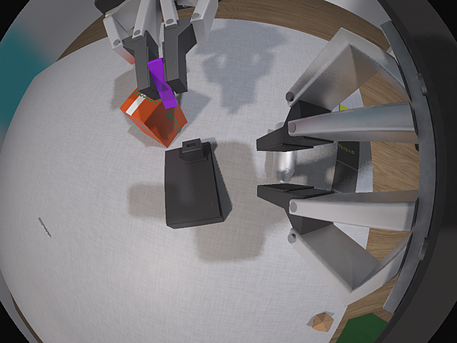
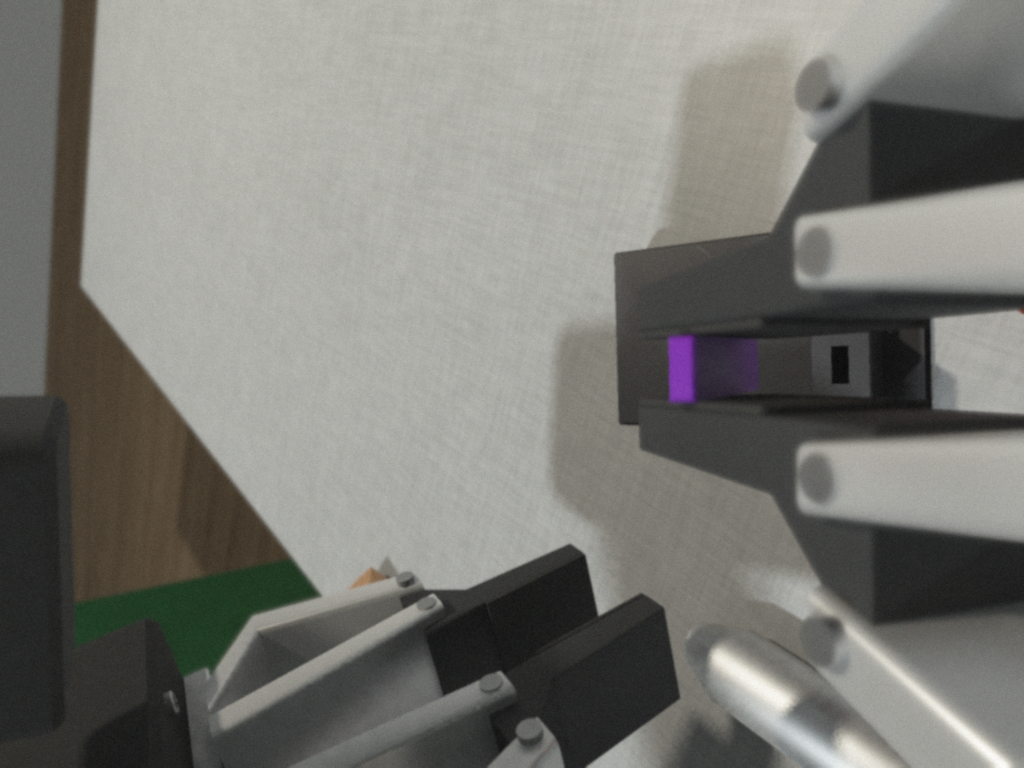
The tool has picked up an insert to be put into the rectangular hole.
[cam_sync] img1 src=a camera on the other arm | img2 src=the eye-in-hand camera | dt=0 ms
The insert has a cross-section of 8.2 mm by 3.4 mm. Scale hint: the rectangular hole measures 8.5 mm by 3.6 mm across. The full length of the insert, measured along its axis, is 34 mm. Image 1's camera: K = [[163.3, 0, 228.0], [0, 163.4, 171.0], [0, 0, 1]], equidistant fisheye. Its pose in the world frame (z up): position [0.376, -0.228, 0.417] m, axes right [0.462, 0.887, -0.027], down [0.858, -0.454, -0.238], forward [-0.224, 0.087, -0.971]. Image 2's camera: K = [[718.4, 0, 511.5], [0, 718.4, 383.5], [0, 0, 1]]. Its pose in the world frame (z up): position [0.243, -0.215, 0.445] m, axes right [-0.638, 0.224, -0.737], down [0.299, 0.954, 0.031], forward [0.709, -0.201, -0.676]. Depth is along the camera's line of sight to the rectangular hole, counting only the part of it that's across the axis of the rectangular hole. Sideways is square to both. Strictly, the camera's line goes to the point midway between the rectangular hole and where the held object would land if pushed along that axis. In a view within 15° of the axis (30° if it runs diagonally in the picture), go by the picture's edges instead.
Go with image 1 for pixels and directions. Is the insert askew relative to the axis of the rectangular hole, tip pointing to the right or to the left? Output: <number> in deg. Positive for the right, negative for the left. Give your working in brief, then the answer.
Tip at (171, 106)
30 mm back along its center line: (157, 66)
If it were straight, that would be at (156, 67)
The difference has a component of 1.4 px to the right
At about 1.85 px/mm, that's 1.4 / 1.85 = 0.8 mm
Its back end leans asin(0.8 / 30) = 2° that way, so its tip points to the left
=> -2

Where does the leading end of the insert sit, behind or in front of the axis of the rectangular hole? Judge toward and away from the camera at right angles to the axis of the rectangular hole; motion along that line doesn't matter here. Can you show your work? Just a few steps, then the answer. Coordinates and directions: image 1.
Tip at (171, 106), rectangular hole at (191, 144)
Gap along the axis ≈ 51.1 mm
Pushed straight in, it lands at (190, 149)
Its miss has a component of 4.0 px toward the viewer
Scale that way ≈ 0.86 px/mm
Offset = 4.0 / 0.86 = 4.7 mm
=> In front

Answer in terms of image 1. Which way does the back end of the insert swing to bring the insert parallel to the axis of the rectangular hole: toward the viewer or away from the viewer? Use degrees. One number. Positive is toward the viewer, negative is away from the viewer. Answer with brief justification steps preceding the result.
If it were straight, the insert would be seen about 55° from end-on
It's seen about 57° from end-on
Its back end leans 57 - 55 = 2° away from the viewer, so its tip points toward the viewer
=> 2
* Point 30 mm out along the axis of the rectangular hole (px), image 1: (181, 122)
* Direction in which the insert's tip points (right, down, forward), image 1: [0.06, 0.49, 0.87]
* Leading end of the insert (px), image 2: (748, 365)
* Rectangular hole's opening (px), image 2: (840, 364)
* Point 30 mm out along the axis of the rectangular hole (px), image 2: (808, 365)
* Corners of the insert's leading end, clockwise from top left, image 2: (737, 340), (758, 339), (759, 389), (738, 389)
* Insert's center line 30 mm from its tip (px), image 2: (691, 368)
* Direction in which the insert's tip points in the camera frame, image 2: [0.53, -0.04, 0.85]
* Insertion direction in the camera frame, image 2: [0.57, -0.03, 0.82]
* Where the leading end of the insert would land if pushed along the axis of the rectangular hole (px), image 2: (816, 363)

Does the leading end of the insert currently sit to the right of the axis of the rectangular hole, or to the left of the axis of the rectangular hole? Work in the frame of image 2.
Left
